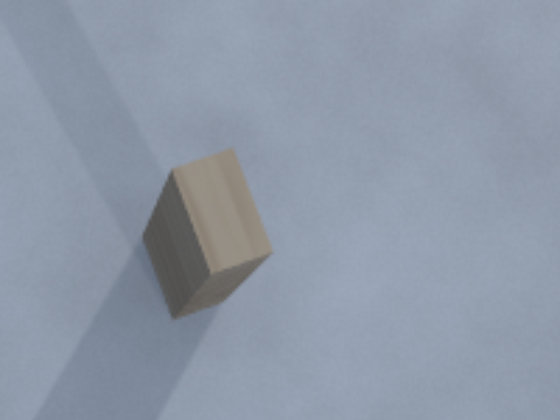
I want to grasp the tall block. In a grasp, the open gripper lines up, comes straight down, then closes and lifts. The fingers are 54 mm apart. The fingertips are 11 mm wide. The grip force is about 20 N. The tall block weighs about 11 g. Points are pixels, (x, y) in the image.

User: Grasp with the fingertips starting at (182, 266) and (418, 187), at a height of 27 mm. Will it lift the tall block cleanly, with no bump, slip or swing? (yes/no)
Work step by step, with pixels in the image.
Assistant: Way in: a finger hits the tall block at (185, 207).
Answer: no
